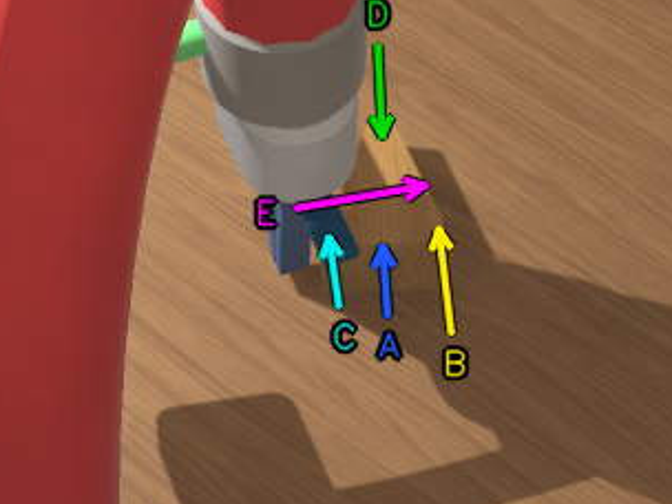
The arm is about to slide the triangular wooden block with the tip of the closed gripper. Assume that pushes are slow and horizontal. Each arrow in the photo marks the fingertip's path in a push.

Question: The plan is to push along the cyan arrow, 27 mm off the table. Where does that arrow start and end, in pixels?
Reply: From [338, 306] to [328, 237]

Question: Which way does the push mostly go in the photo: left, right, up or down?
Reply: up

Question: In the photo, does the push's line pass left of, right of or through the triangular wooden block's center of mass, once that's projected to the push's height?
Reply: Left of it

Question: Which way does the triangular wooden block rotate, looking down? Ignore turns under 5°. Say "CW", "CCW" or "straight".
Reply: CW
